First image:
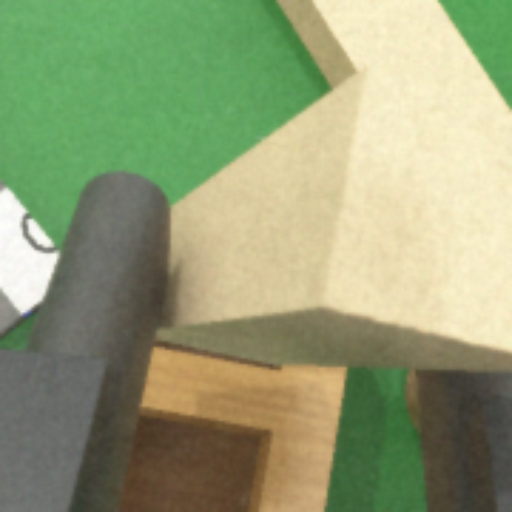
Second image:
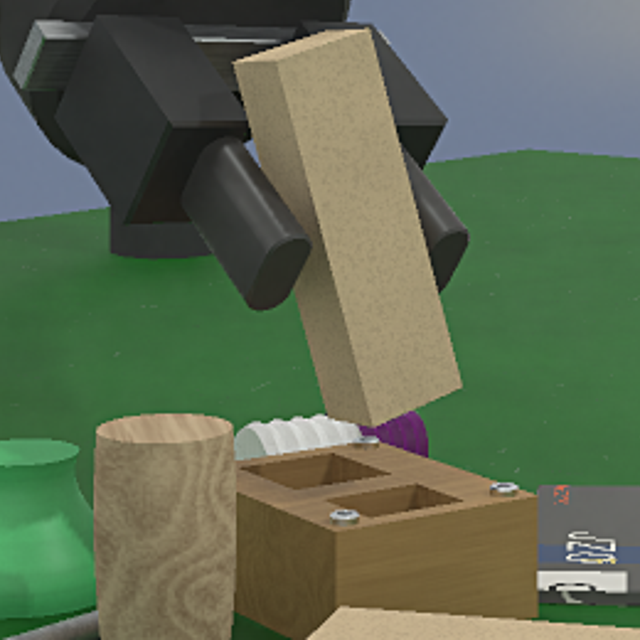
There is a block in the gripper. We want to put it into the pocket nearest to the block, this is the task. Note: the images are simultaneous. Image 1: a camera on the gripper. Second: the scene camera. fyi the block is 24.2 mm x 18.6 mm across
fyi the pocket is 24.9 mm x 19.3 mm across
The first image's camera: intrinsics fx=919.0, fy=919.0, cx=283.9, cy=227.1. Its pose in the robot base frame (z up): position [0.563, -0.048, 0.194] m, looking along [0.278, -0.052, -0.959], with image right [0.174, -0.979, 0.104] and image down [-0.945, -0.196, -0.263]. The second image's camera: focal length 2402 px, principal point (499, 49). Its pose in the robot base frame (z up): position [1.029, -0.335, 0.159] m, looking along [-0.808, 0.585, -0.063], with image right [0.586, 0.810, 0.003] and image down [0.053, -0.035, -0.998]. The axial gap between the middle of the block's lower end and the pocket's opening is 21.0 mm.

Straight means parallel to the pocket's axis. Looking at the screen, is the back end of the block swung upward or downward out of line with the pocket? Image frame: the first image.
downward

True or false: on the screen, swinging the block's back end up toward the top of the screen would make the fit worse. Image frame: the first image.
False

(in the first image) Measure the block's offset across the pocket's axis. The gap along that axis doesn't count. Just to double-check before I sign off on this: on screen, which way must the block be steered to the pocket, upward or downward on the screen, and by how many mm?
Upward, 2 mm

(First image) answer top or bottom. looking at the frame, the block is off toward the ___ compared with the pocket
bottom

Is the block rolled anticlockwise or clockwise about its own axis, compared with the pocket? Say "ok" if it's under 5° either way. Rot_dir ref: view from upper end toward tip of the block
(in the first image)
ok

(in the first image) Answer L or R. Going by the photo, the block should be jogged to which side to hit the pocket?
R

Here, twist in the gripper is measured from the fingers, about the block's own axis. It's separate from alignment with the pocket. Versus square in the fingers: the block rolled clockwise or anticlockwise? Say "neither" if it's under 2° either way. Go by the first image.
Clockwise

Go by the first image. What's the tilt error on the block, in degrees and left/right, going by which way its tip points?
13.1° left

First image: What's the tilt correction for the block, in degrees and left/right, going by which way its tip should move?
13.1° right
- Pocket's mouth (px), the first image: (223, 306)
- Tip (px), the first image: (215, 292)
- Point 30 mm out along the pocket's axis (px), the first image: (231, 270)
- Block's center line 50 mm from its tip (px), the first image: (332, 262)
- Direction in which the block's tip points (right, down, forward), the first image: [-0.33, 0.13, 0.94]
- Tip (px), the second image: (395, 403)
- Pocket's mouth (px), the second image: (393, 500)
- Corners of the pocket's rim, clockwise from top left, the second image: (322, 499), (416, 483), (465, 501), (369, 518)
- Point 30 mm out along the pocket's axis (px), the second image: (393, 365)
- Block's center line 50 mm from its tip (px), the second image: (338, 186)
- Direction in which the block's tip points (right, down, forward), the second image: [0.24, 0.96, 0.14]
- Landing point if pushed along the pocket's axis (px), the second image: (395, 497)
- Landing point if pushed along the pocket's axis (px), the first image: (211, 314)

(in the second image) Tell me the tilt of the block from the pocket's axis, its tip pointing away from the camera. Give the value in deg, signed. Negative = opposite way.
4.0
